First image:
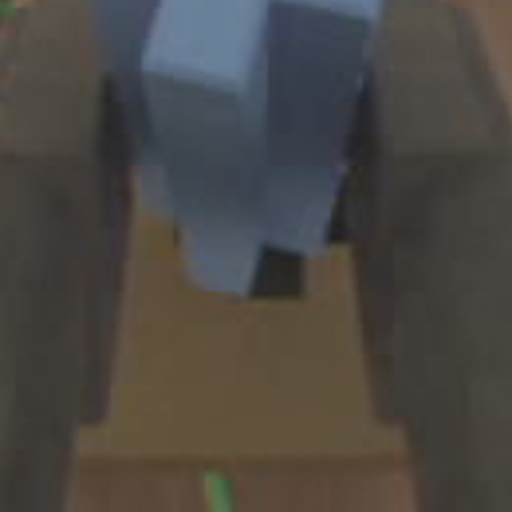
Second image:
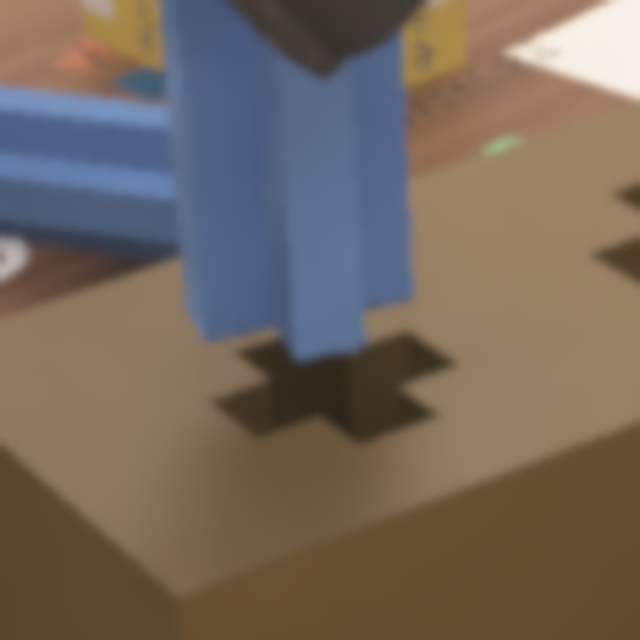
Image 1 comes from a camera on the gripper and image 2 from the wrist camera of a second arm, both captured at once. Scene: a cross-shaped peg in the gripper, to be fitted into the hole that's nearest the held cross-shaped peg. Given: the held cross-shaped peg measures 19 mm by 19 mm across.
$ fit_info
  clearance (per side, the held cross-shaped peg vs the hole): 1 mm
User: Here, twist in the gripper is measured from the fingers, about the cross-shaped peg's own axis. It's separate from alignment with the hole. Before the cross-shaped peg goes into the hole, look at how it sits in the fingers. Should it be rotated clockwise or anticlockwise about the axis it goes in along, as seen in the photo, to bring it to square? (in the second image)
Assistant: It should be rotated anticlockwise.

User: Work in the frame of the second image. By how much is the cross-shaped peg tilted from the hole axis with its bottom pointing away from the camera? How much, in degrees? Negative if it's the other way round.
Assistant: 0

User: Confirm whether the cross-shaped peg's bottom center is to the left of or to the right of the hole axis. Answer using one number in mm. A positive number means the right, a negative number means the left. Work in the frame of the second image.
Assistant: -3

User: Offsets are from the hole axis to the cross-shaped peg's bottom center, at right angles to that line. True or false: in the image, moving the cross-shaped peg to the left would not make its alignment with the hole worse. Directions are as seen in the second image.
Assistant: False

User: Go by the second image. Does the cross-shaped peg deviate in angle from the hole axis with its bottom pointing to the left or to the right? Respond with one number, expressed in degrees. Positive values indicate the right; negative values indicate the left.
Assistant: +1

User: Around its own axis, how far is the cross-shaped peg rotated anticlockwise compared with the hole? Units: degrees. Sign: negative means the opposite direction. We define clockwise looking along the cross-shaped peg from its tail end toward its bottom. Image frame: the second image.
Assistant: -15

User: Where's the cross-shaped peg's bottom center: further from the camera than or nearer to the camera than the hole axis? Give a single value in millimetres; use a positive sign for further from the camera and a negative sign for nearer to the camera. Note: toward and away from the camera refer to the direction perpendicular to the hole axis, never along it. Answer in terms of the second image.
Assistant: +2

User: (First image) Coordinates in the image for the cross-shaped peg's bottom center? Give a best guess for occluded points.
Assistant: (241, 211)

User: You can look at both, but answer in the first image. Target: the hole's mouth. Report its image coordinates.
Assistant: (267, 209)

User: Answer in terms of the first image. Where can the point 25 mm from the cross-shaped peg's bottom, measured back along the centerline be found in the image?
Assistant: (240, 164)

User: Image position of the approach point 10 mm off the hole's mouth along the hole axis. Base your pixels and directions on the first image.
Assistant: (268, 192)

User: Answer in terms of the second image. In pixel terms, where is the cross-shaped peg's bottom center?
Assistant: (299, 310)

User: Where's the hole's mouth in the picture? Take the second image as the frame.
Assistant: (334, 383)

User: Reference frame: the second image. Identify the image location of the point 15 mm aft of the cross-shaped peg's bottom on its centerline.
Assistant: (289, 155)

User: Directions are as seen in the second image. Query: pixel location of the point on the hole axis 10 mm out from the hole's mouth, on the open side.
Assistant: (329, 282)

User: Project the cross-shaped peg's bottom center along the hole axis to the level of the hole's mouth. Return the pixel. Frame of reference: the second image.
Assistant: (303, 375)

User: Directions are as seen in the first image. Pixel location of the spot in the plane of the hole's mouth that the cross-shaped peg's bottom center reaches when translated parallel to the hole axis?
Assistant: (241, 221)

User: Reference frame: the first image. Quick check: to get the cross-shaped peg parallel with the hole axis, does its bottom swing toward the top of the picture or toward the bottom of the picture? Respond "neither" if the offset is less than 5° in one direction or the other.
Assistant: neither

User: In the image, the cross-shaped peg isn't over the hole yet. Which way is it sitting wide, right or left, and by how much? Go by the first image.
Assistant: Left, 3 mm
